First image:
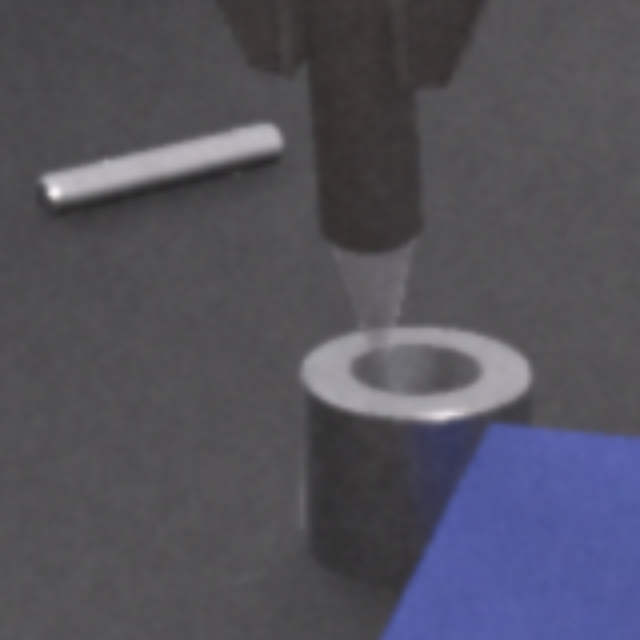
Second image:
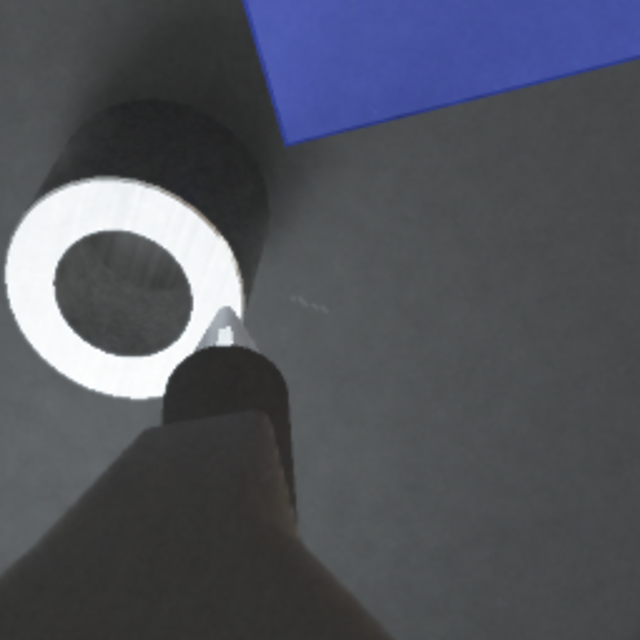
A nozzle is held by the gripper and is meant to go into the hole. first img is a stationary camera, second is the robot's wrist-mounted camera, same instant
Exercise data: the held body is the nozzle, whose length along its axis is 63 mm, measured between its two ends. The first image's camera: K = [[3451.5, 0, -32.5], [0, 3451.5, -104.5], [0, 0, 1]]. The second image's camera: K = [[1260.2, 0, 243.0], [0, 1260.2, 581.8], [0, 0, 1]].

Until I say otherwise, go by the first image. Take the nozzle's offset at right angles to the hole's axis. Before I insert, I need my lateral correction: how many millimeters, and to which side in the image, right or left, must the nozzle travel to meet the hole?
4.9 mm, right

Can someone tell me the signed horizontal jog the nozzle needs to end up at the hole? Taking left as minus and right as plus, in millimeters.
+4.9 mm

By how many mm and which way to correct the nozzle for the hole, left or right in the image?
4.9 mm right

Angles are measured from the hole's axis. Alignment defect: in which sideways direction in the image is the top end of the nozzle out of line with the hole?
Left

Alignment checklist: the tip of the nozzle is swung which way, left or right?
right

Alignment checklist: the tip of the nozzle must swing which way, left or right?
left

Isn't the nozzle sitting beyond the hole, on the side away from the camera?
No

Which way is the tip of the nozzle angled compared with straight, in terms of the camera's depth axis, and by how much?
Away from the camera, 8°

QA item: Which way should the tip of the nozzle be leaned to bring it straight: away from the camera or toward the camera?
The tip should be leaned 8° toward the camera.
